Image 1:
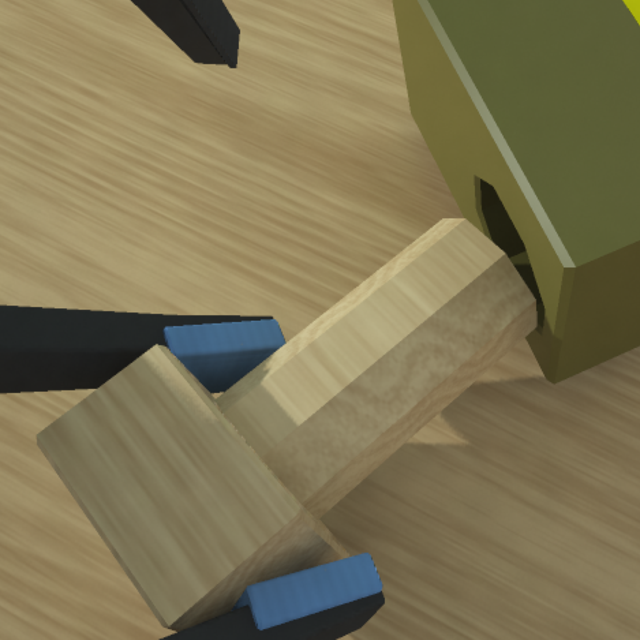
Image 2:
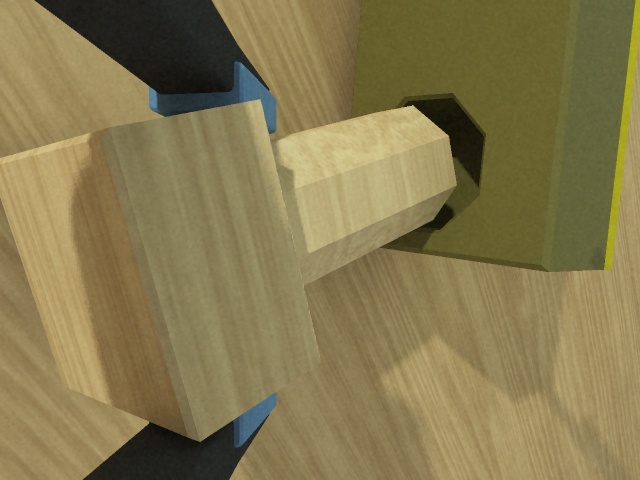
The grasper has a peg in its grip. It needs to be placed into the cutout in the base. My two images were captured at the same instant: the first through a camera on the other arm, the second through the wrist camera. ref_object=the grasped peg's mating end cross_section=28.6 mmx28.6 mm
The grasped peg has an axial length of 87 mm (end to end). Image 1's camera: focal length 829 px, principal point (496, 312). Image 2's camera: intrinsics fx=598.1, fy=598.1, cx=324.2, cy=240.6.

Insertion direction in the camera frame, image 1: [0.91, -0.39, 0.16]
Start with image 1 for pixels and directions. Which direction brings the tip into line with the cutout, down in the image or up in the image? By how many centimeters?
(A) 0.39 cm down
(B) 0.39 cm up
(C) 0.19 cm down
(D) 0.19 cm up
D
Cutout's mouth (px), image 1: (508, 255)
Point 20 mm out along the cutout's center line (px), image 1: (422, 291)
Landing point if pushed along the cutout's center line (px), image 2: (414, 168)
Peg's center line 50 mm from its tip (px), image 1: (306, 426)
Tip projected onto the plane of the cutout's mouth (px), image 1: (510, 263)
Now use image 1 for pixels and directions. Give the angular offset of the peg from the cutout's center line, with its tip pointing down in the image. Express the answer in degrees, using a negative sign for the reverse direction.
-16.4
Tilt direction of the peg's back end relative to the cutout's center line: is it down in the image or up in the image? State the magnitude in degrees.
Down, 16.4 deg
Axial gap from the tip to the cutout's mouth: 0.48 cm
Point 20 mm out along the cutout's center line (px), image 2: (372, 153)
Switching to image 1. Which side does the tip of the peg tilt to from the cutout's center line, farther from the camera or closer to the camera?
Farther
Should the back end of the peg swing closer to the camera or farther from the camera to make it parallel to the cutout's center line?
Farther
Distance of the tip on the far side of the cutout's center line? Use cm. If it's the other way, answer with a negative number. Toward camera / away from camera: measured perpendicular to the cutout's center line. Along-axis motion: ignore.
0.12
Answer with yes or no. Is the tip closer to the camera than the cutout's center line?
No
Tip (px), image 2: (403, 166)
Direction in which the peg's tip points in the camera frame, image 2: [0.67, -0.30, 0.68]
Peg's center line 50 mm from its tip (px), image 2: (256, 221)
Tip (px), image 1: (490, 272)
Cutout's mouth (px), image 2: (421, 163)
